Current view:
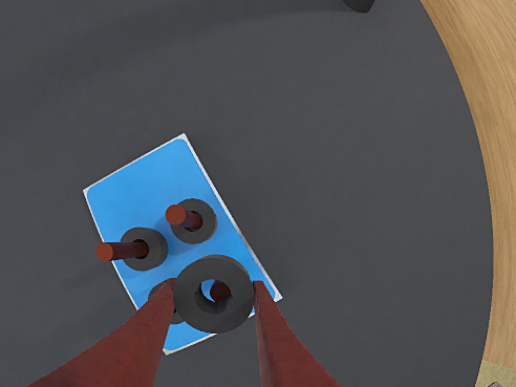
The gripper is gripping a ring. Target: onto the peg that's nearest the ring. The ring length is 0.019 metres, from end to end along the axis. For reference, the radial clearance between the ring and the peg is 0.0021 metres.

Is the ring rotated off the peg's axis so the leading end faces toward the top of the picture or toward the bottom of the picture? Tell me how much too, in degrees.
0°

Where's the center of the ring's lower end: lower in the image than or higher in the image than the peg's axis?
Higher
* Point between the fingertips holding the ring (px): (216, 284)
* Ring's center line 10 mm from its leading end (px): (215, 291)
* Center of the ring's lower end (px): (217, 287)

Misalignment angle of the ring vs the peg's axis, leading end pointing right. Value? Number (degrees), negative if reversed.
0
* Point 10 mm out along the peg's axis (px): (219, 298)
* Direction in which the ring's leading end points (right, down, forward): [0.00, 0.35, 0.94]
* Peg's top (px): (220, 292)
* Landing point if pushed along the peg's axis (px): (217, 286)
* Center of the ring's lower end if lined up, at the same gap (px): (220, 293)
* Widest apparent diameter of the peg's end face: 22 px
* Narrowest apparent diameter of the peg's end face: 20 px
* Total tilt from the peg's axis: 0°
